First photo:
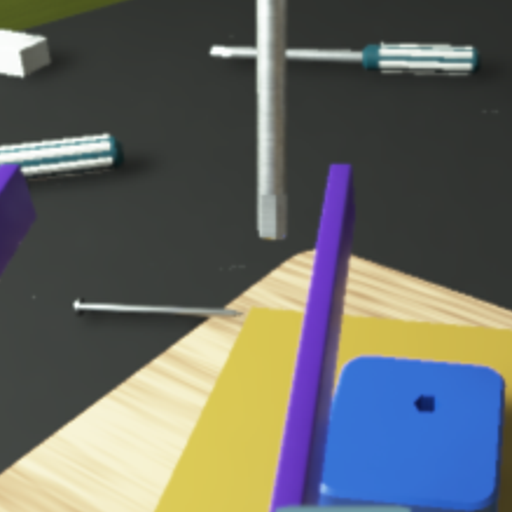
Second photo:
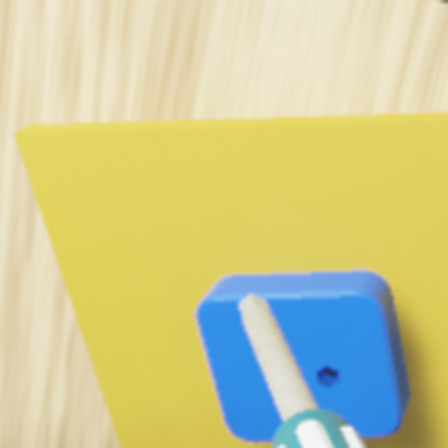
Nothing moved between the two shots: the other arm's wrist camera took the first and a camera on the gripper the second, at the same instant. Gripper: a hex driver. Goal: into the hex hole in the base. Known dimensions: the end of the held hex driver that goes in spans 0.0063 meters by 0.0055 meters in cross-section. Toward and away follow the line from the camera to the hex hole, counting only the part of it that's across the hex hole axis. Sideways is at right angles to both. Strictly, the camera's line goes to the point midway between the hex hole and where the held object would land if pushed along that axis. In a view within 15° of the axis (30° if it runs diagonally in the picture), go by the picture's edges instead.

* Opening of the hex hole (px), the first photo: [427, 403]
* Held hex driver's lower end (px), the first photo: [272, 237]
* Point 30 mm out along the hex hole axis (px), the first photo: [430, 305]
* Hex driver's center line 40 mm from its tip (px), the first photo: [272, 58]
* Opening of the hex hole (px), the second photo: [328, 377]
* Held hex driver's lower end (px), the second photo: [253, 307]
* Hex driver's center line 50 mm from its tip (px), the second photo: [286, 381]
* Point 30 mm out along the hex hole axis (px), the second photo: [305, 425]
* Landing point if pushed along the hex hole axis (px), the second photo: [297, 245]
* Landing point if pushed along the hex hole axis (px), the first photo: [283, 391]
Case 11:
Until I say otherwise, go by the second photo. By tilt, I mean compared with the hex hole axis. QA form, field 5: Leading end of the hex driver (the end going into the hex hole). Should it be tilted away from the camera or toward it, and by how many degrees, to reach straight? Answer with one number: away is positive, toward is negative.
-15°
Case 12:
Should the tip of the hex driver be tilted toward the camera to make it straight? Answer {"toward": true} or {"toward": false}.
{"toward": true}
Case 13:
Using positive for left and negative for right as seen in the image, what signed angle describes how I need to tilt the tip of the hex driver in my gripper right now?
-15°
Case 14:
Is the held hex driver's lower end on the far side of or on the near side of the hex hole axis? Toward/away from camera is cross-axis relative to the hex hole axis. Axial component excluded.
Near side
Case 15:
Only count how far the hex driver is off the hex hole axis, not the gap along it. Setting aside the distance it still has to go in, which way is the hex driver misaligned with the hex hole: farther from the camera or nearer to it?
Nearer
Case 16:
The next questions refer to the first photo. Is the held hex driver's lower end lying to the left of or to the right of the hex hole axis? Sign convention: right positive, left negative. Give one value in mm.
-35.8
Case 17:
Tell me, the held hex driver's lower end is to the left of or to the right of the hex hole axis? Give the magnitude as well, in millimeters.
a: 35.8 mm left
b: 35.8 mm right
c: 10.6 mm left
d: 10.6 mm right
a
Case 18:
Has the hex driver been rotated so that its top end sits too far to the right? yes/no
yes
